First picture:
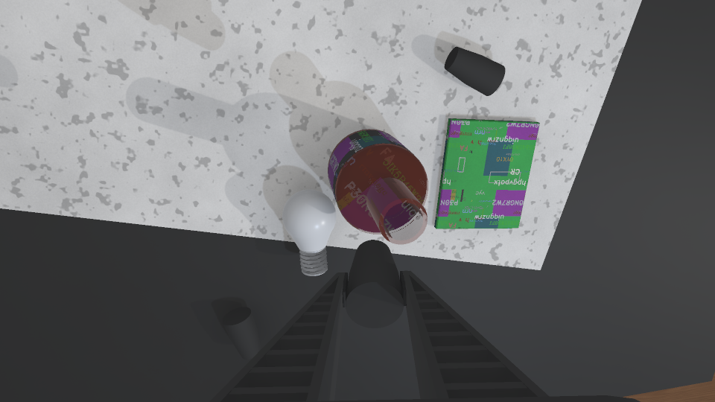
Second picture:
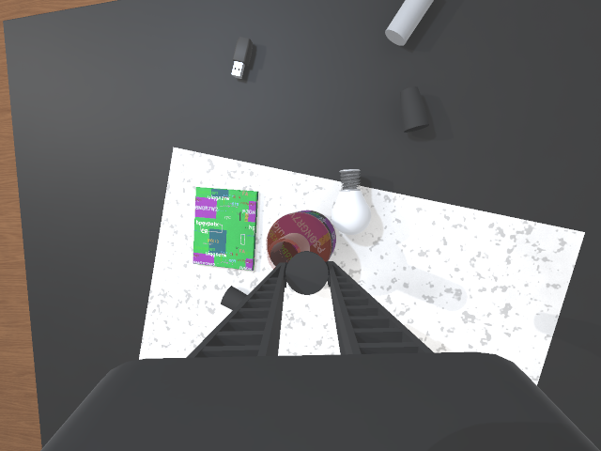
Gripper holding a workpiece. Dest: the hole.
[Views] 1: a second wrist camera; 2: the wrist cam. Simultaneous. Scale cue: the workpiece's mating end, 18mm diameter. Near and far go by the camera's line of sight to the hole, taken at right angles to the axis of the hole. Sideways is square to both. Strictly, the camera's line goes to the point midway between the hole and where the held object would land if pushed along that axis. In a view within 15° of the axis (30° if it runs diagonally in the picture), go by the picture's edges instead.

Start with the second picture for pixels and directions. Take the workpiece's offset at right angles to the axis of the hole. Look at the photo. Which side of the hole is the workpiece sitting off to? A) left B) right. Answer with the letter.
B
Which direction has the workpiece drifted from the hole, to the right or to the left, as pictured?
It has drifted to the right.
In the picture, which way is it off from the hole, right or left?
right
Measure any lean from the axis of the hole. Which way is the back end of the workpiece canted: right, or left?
It's canted right.
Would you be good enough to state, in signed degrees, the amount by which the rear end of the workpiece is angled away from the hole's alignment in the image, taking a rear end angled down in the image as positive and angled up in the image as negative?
-6.0°
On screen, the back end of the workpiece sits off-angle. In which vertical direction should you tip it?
Down
